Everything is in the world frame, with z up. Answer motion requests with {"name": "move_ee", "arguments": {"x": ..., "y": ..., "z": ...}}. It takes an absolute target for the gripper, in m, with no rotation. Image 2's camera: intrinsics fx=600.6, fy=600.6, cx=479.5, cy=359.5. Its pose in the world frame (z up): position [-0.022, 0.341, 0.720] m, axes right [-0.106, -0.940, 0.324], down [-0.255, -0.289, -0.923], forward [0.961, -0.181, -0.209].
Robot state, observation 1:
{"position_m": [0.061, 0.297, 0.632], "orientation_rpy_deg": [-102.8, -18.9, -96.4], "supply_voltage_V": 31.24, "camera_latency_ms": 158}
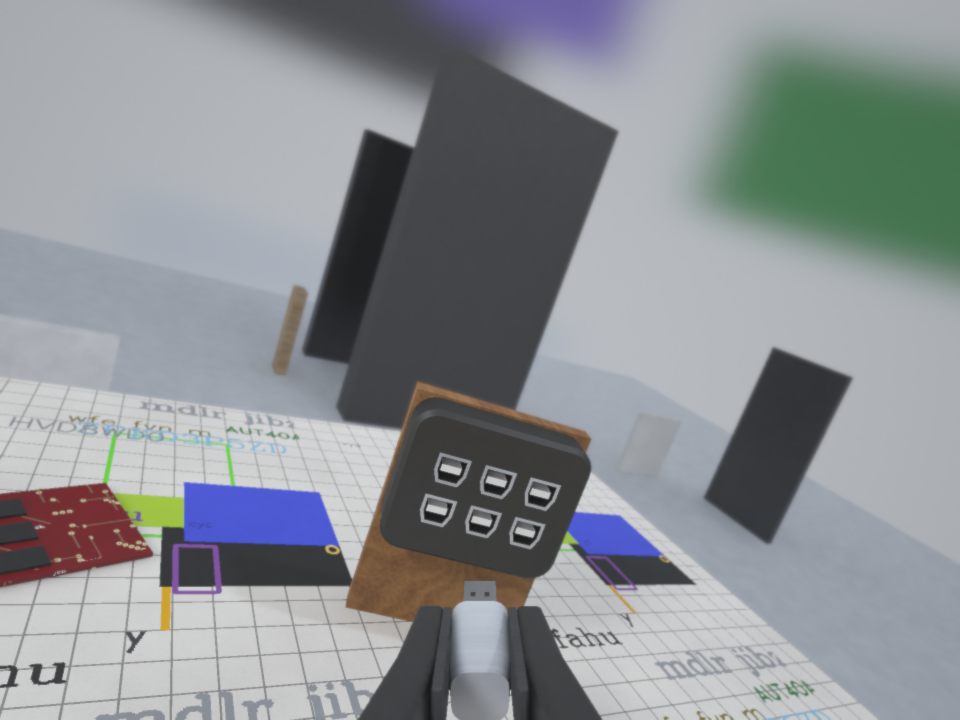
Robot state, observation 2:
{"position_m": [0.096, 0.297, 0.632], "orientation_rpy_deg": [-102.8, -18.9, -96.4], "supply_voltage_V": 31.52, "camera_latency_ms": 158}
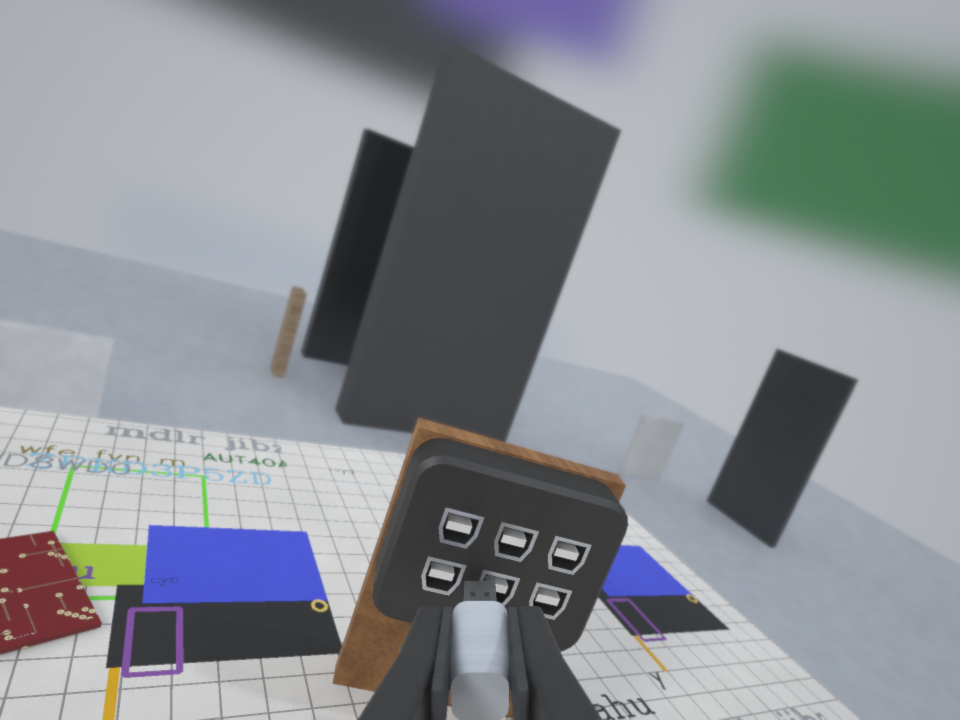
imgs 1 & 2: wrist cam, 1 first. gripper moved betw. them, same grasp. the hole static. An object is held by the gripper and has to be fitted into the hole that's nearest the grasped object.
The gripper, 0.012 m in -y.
{"name": "move_ee", "arguments": {"x": 0.096, "y": 0.285, "z": 0.632}}
